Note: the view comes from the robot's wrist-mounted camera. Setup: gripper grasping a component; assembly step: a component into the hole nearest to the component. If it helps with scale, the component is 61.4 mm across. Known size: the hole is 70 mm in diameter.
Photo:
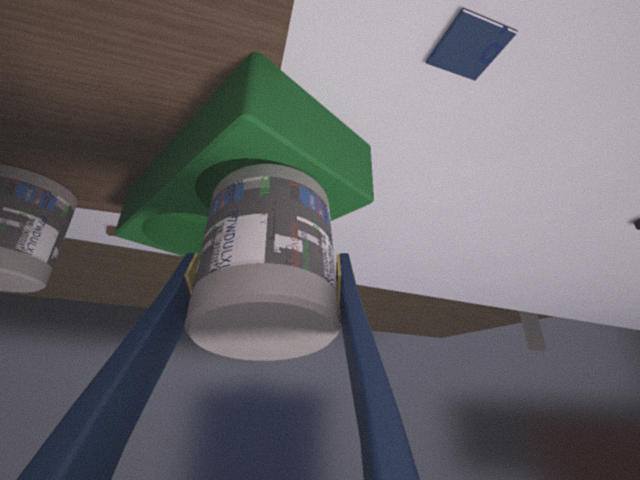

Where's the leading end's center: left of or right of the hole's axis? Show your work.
Leading end at [271, 207], hole at [261, 199]
Gap along the axis ≈ 7.0 mm
Pushed straight in, it lands at [272, 196]
Its miss has a component of 11.1 px right
Scale that way ≈ 1.84 px/mm
Offset = 11.1 / 1.84 = 6.0 mm
Answer: Right
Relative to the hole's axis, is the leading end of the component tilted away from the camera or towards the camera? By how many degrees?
14° away
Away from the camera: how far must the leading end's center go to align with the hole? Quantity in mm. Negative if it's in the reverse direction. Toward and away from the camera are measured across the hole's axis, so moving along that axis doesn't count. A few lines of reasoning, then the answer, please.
Leading end at [271, 207], hole at [261, 199]
Gap along the axis ≈ 7.0 mm
Pushed straight in, it lands at [272, 196]
Its miss has a component of 4.0 px towards the camera
Scale that way ≈ 0.97 px/mm
Offset = 4.0 / 0.97 = 4.1 mm
Answer: +4.1
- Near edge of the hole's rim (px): [264, 159]
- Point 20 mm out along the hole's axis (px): [258, 231]
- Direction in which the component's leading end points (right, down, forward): [-0.05, -0.78, 0.62]
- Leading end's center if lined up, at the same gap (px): [260, 210]
